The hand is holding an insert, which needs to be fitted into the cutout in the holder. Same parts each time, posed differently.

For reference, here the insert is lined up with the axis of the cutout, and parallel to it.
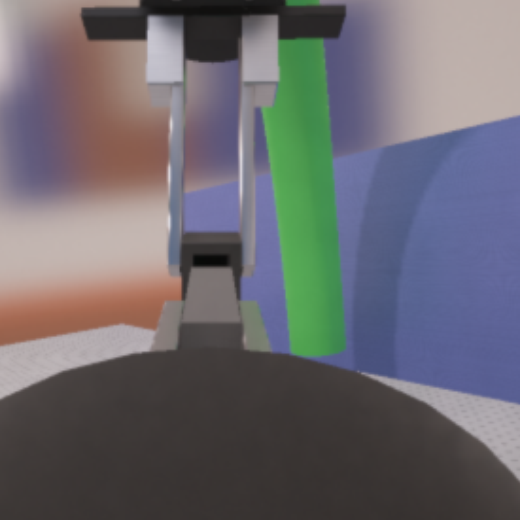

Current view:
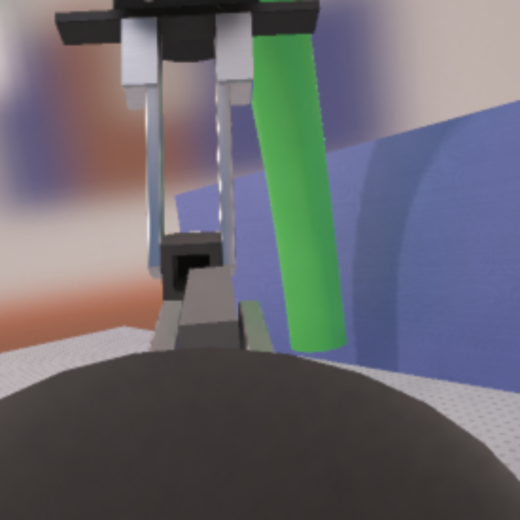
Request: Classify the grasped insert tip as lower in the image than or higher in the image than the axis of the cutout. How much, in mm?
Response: 0 mm
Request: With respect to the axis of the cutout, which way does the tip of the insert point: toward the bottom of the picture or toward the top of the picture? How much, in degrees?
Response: 0°
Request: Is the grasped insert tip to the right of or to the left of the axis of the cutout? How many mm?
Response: 9 mm right
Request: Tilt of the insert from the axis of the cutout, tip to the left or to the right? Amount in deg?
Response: 0°
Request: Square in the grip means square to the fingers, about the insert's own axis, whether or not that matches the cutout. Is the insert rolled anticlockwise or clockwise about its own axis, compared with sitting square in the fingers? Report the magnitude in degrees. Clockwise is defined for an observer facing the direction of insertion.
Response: 6° anticlockwise
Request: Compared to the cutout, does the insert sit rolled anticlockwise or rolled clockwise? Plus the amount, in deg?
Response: 3° anticlockwise
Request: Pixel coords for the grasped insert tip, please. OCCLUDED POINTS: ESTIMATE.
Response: [211, 287]

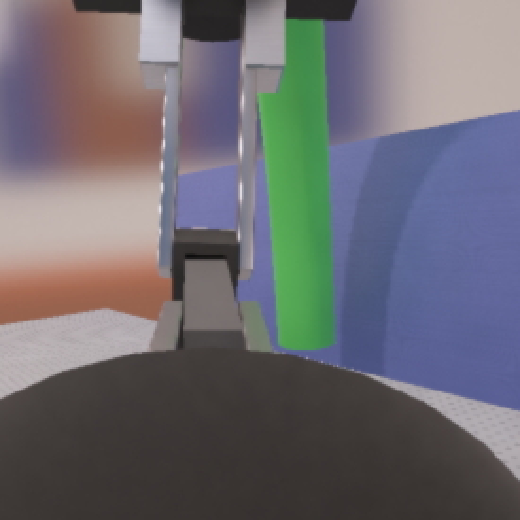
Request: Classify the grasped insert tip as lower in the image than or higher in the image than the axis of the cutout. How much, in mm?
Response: 0 mm
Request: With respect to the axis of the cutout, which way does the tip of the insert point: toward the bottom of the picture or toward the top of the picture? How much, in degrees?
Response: 2° up
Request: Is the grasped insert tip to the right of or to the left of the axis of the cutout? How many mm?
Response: 0 mm
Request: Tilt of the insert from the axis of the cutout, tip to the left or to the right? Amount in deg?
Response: 1° left
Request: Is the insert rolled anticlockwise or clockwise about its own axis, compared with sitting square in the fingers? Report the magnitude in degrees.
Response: 0°
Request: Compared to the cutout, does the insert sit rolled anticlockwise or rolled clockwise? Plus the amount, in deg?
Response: 2° anticlockwise
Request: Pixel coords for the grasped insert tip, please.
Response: [205, 279]

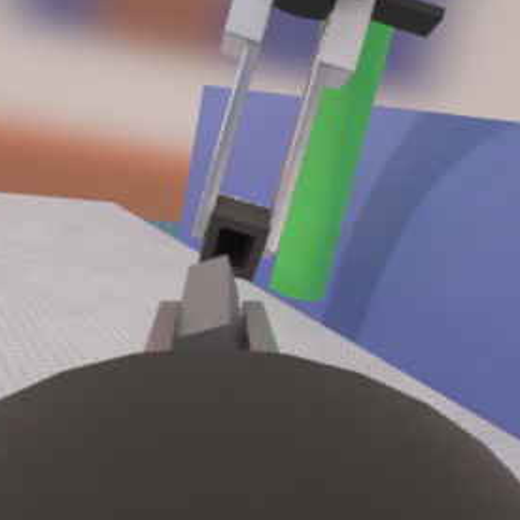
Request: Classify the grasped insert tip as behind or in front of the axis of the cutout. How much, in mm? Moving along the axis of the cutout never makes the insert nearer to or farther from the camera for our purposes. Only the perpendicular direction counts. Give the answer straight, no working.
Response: 1 mm in front
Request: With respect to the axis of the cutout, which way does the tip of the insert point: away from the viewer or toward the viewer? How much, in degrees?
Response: 7° away
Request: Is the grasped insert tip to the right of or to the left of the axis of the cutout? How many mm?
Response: 7 mm left
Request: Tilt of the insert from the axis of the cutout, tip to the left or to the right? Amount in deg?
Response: 2° left
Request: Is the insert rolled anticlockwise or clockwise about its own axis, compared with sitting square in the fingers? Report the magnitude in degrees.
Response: 17° anticlockwise
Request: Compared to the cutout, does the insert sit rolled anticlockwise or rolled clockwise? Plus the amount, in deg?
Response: 34° anticlockwise
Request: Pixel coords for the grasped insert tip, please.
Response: [213, 279]

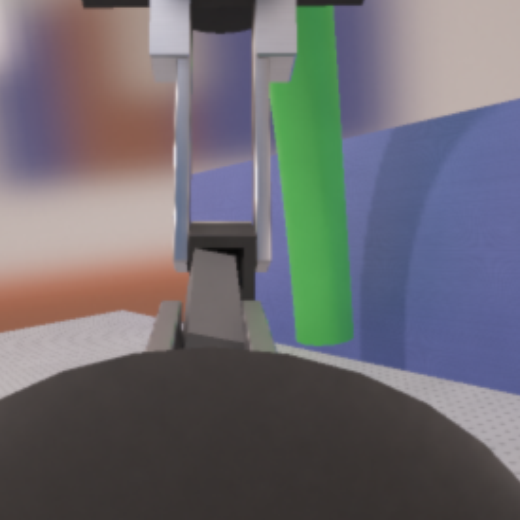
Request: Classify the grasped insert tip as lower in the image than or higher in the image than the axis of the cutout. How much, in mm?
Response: 0 mm
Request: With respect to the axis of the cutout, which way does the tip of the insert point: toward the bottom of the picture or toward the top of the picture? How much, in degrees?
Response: 6° up
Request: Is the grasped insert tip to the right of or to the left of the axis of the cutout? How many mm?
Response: 4 mm left
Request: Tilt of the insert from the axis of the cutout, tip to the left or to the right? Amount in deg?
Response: 0°
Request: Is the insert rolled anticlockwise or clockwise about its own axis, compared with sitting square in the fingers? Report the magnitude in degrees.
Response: 11° clockwise
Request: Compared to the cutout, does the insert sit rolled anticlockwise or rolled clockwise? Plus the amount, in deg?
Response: 11° clockwise
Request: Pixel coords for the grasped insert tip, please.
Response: [211, 271]
